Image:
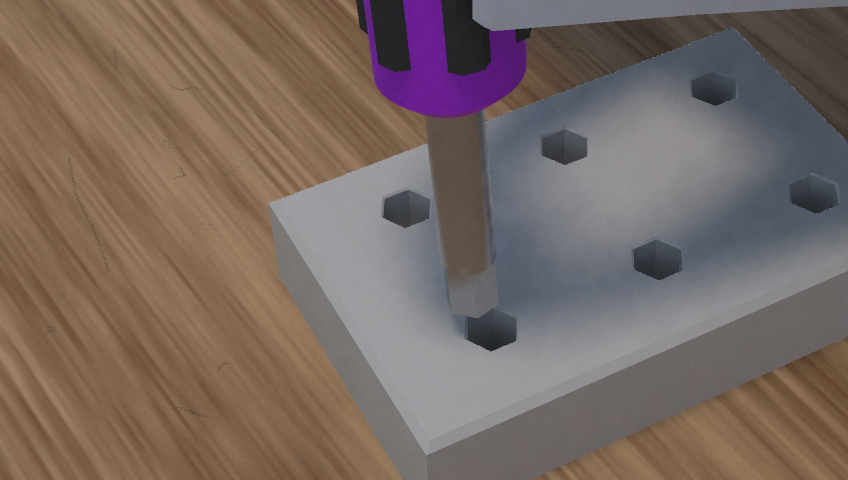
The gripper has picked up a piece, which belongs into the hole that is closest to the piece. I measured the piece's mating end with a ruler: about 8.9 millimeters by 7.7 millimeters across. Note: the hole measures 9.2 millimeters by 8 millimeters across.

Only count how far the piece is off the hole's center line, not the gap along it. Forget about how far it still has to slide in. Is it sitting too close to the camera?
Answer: No
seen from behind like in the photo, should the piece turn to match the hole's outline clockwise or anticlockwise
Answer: clockwise
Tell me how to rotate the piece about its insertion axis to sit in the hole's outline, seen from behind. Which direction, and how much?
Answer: Clockwise, 13 degrees
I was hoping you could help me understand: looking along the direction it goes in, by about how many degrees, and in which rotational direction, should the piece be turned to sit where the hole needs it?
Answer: 13° clockwise
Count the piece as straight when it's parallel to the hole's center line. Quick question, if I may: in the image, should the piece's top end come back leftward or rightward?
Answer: It should come back 3° rightward.
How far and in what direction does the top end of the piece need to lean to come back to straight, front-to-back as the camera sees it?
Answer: 6° toward the camera
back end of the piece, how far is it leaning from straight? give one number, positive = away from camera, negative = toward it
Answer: +6°
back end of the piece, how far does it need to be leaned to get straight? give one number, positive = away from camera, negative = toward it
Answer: -6°
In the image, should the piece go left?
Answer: No
